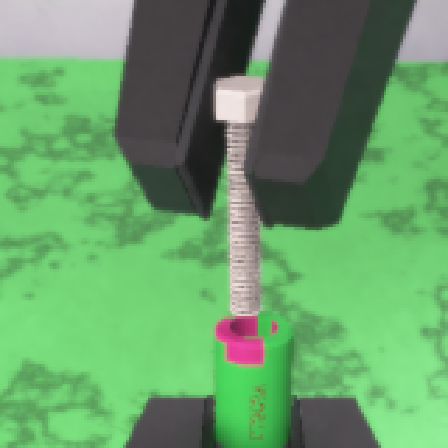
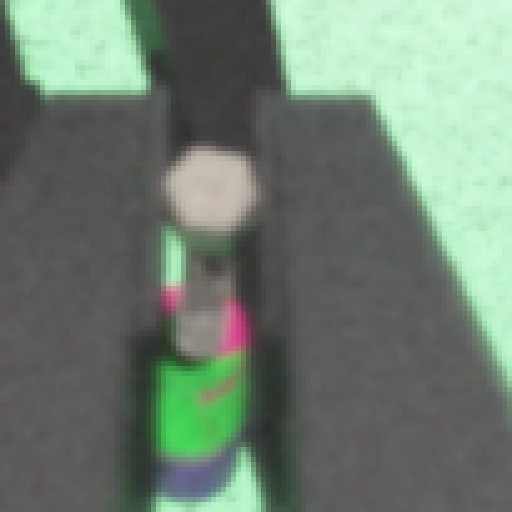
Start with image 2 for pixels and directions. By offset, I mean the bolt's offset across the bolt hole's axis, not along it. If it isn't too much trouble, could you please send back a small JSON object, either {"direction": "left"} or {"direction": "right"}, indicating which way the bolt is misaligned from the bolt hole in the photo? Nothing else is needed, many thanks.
{"direction": "right"}
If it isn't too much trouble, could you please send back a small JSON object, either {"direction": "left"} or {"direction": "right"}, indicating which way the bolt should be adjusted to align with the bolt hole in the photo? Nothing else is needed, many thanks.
{"direction": "left"}
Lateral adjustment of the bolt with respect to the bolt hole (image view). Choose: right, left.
Left
